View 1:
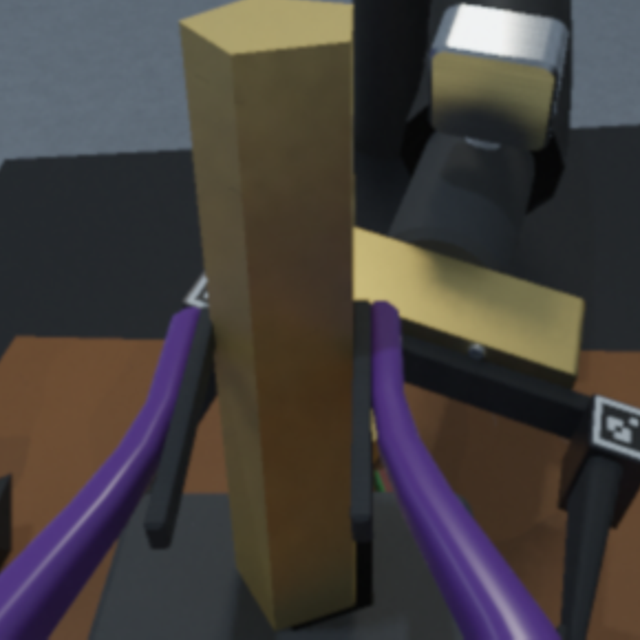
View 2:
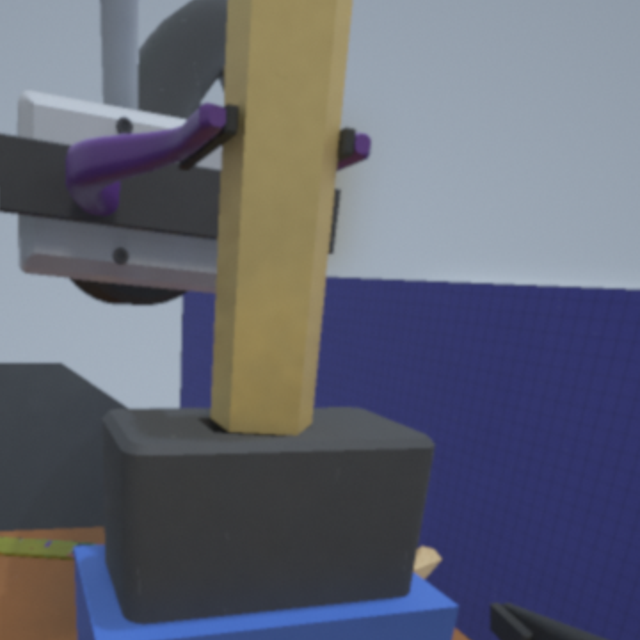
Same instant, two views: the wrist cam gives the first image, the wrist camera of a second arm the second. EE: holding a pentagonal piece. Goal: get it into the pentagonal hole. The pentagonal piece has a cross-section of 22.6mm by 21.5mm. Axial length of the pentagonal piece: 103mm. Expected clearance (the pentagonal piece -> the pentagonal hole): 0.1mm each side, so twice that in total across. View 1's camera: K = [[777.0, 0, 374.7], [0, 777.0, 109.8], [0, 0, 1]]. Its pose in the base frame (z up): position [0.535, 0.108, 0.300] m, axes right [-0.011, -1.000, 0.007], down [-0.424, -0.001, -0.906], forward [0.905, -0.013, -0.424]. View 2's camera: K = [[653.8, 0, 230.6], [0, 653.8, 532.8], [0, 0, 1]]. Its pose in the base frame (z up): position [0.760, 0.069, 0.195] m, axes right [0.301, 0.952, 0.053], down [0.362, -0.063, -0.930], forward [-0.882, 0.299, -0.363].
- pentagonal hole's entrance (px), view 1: (319, 566)
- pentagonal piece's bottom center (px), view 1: (302, 566)
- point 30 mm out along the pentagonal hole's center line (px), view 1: (315, 446)
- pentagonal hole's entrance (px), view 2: (248, 424)
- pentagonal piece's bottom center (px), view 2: (261, 423)
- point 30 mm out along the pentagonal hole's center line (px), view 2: (257, 276)
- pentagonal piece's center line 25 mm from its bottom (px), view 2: (270, 302)
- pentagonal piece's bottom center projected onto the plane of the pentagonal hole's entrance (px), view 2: (261, 424)
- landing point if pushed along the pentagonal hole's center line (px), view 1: (302, 567)
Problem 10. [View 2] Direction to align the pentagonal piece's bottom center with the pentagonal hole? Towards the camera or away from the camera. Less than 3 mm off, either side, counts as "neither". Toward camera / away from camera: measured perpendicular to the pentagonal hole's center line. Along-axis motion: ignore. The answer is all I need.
neither
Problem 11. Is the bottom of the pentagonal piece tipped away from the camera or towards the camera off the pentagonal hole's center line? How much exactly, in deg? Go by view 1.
0.0°
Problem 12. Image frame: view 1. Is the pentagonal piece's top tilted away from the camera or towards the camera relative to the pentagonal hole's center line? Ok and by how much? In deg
0.0°
